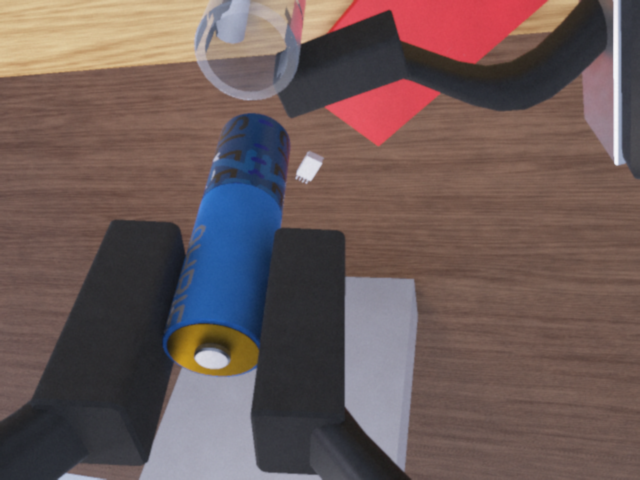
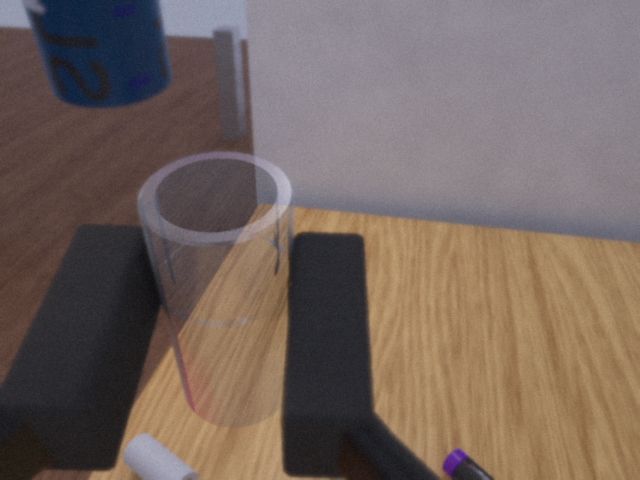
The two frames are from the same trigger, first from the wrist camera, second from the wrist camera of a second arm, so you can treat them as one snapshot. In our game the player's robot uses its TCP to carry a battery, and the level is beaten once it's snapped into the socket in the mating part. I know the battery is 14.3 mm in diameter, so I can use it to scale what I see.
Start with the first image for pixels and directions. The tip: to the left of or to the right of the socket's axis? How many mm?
5.9 mm right
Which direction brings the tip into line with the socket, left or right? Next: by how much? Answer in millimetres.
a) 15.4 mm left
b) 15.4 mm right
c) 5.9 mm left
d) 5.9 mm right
c
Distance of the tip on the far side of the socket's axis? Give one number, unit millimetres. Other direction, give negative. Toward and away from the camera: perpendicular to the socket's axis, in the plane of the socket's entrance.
10.0
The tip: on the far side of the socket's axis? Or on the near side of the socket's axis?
far side
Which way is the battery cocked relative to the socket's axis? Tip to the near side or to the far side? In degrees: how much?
0 degrees
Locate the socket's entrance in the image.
(246,54)
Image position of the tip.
(255,142)
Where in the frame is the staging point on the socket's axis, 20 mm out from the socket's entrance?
(232,105)
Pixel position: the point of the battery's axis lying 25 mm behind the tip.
(238,227)
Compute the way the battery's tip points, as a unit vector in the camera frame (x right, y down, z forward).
[0.04, -0.71, 0.70]
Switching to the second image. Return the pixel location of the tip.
(113,82)
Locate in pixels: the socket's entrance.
(216,192)
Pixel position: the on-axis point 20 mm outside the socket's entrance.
(200,54)
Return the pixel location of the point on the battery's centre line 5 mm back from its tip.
(104,42)
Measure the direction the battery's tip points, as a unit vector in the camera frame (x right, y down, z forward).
[-0.03, 0.74, 0.68]
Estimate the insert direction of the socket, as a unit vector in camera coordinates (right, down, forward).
[-0.03, 0.74, 0.68]
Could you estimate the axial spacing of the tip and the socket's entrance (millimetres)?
15.4
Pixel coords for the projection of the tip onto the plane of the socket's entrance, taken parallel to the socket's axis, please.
(137,183)
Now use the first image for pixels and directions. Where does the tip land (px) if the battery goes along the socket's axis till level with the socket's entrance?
(263,102)
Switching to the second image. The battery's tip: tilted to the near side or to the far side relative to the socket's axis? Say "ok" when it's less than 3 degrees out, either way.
ok
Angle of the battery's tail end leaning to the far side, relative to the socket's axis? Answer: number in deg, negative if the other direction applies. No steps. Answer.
0
